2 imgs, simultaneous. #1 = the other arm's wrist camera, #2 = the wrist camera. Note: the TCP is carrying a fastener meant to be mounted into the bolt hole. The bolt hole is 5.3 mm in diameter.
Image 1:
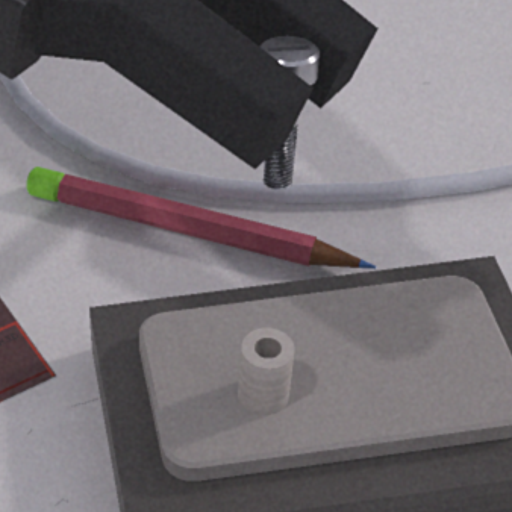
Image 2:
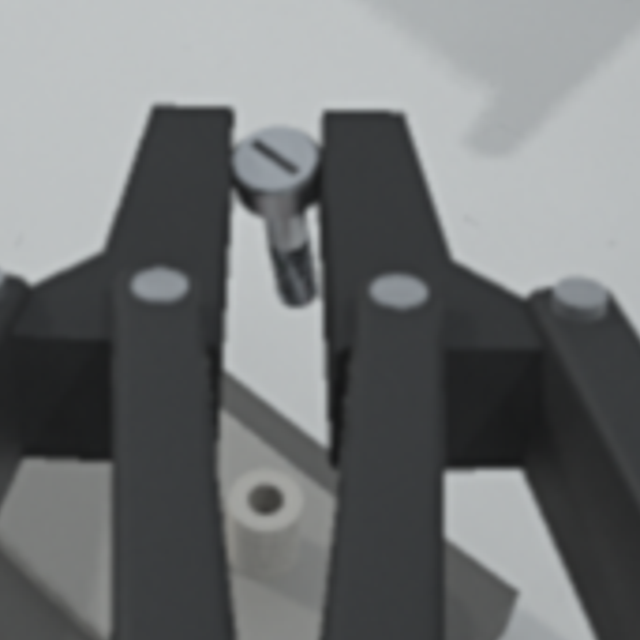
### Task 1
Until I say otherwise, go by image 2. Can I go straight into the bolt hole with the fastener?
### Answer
Not yet. Tilt the fastener's top 7.5 degrees right and 5.4 degrees farther from the camera, pivoting on its bottom. Move the fastener 3 mm left. Then push it straight in.
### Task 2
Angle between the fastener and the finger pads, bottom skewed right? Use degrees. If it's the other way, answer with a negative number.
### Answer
7.7
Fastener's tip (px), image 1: (277, 182)
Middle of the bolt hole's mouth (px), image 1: (267, 347)
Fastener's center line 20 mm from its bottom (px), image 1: (286, 74)
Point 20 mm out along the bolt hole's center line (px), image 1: (274, 277)
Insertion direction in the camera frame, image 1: [0.03, 0.66, 0.75]
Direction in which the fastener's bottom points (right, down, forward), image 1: [0.01, 0.77, 0.64]
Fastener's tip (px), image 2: (297, 293)
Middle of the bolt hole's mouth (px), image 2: (265, 499)
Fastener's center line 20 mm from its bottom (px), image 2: (279, 184)
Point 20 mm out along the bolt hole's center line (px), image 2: (269, 419)
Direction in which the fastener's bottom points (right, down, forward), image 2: [0.12, 0.73, 0.67]
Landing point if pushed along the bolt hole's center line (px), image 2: (284, 498)
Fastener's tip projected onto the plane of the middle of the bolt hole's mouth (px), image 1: (261, 356)
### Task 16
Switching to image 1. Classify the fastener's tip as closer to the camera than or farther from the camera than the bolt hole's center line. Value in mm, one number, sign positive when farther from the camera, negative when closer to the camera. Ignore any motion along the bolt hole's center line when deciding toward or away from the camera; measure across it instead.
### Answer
-2
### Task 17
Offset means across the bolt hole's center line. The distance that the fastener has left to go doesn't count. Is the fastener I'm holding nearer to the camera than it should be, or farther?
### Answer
It's nearer than it should be.
